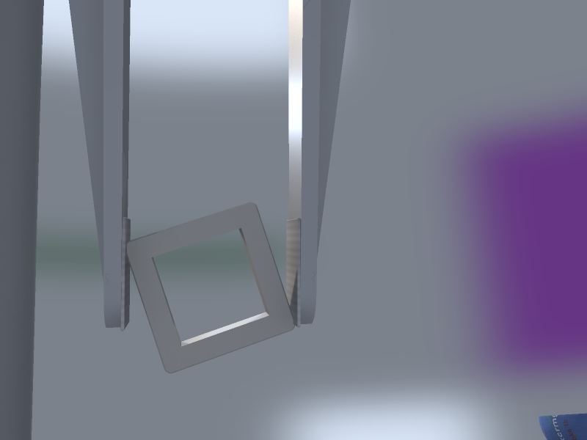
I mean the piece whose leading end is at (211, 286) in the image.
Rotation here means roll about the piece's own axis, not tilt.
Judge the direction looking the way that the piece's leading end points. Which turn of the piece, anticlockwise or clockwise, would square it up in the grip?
Anticlockwise
